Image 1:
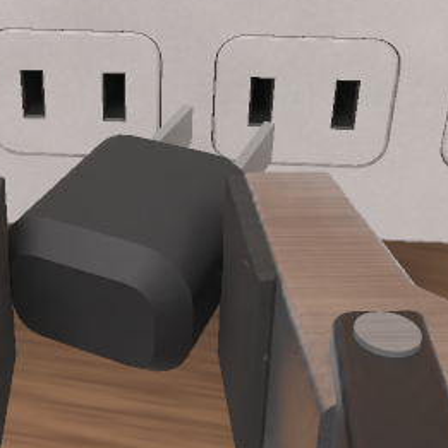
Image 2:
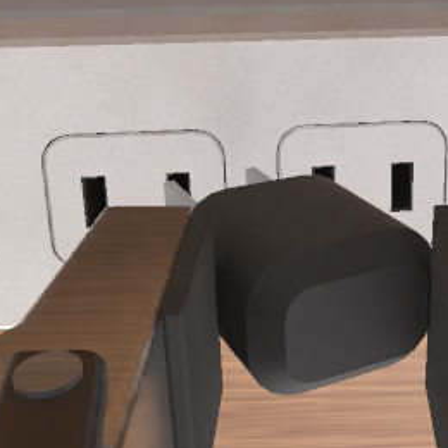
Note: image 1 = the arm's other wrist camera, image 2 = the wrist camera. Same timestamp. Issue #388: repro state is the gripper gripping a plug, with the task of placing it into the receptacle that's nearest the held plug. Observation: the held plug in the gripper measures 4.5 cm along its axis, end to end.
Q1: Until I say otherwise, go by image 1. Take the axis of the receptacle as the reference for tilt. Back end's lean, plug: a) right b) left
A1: b

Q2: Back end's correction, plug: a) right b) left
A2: a

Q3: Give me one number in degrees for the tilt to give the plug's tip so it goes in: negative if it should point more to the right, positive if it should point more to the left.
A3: +21°

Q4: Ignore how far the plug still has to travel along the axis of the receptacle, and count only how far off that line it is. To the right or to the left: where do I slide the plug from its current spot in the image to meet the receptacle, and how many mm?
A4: To the right, 12 mm
